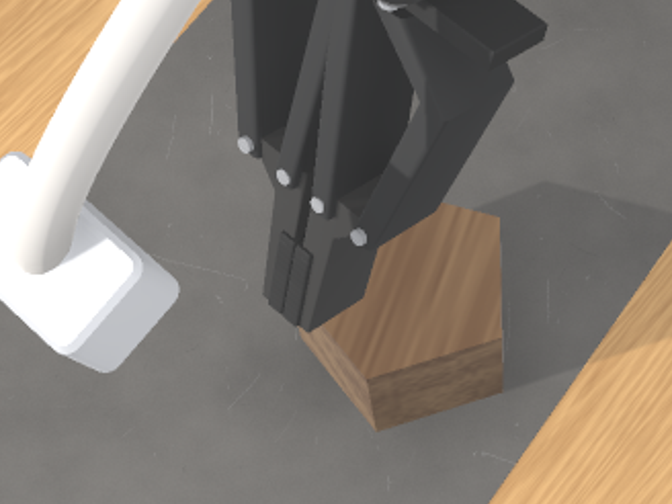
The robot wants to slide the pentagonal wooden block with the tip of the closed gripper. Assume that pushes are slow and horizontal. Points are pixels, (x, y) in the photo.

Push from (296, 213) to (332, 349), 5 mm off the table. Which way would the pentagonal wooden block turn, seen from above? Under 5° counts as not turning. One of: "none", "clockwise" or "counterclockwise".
counterclockwise
